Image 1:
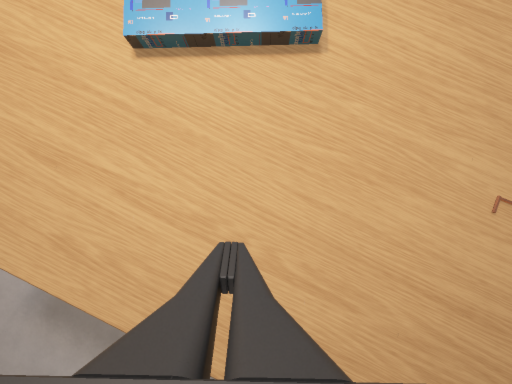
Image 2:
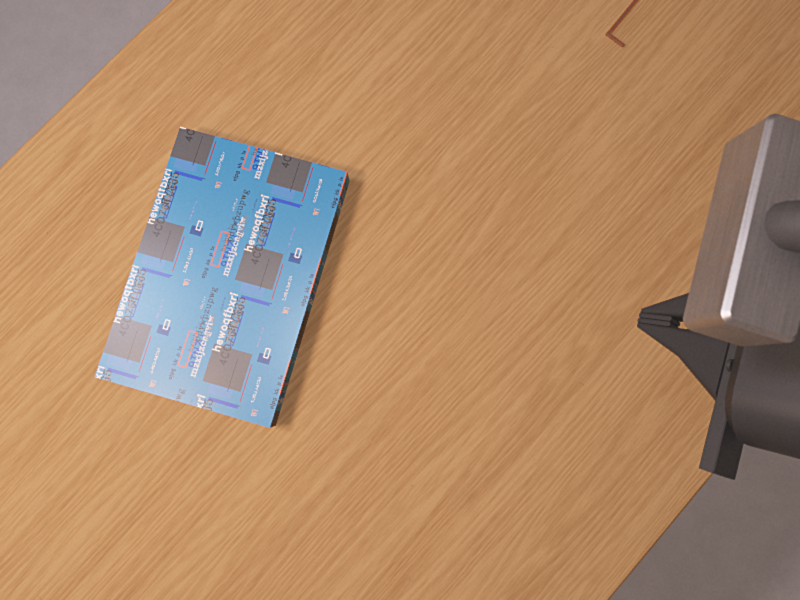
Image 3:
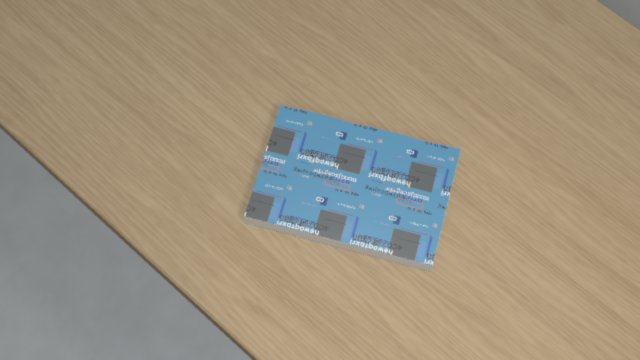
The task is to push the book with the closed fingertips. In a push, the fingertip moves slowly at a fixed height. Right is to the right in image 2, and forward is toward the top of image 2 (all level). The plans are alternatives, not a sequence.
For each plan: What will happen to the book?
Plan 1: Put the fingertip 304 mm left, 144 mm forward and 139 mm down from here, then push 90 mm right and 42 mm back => It slides, and turns clockwise by about 35° (seen from above).
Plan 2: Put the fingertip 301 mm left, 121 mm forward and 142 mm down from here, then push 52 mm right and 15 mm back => It slides, and turns clockwise by about 20° (seen from above).
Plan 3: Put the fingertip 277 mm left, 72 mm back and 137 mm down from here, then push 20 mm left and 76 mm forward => It slides, and turns clockwise by about 15° (seen from above).
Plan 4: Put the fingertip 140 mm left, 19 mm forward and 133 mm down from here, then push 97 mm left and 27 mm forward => It slides along with almost no turn.
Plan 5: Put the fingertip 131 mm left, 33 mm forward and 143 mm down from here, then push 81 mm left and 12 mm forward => It slides along with almost no turn.
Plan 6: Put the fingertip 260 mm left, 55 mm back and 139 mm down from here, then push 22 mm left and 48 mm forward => It slides, and turns clockwise by about 15° (seen from above).
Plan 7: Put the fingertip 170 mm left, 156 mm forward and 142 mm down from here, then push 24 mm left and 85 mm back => It slides, and turns clockwise by about 20° (seen from above).
